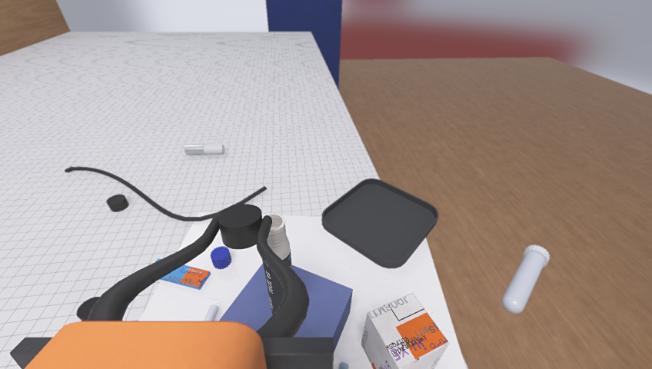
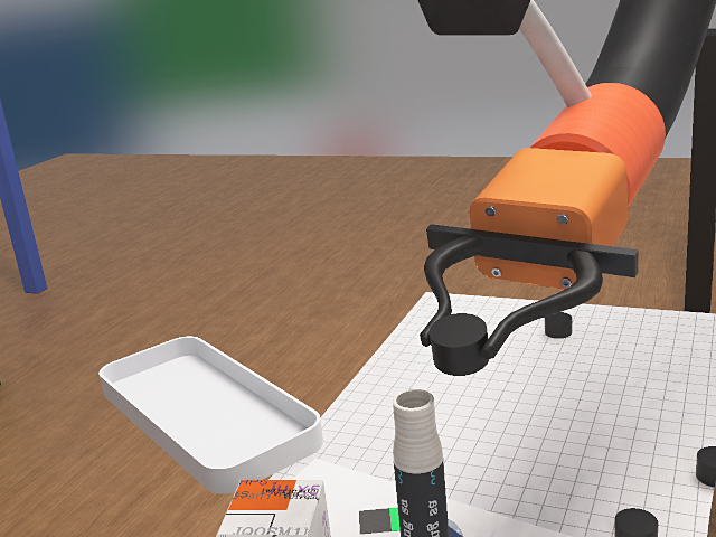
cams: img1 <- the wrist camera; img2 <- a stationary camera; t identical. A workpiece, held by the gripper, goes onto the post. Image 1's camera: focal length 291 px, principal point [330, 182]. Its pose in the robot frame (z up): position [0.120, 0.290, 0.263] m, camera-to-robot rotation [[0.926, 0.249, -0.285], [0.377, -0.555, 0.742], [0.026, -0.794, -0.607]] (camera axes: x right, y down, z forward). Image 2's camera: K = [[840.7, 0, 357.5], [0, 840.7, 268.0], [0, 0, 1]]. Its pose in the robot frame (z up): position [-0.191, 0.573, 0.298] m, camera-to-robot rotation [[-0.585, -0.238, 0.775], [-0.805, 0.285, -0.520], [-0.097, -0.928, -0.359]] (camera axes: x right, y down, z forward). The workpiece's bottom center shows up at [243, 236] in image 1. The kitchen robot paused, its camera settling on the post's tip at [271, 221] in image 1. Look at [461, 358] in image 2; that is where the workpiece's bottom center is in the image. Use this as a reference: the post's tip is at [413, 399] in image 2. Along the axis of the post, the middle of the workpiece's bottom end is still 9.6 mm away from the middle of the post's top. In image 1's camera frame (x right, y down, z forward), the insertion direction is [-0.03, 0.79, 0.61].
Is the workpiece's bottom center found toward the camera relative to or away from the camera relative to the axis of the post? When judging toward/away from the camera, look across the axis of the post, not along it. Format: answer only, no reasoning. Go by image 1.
toward
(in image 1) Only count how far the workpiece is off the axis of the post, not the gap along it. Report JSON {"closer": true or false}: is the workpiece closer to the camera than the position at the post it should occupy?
{"closer": true}
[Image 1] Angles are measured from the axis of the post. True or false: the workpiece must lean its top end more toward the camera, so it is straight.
True
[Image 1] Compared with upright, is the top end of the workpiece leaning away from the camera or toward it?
away
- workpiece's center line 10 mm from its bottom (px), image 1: [241, 221]
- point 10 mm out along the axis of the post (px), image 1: [270, 210]
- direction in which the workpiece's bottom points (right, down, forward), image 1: [0.00, 0.89, 0.46]
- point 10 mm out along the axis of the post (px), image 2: [411, 376]
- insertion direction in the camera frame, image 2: [0.10, 0.93, 0.36]
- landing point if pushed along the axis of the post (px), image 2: [462, 379]
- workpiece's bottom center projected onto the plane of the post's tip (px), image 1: [246, 247]
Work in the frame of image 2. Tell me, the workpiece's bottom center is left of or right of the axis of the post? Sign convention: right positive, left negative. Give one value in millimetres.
20
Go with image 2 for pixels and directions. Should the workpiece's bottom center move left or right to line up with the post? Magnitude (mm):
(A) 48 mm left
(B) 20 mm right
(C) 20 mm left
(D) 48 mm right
C
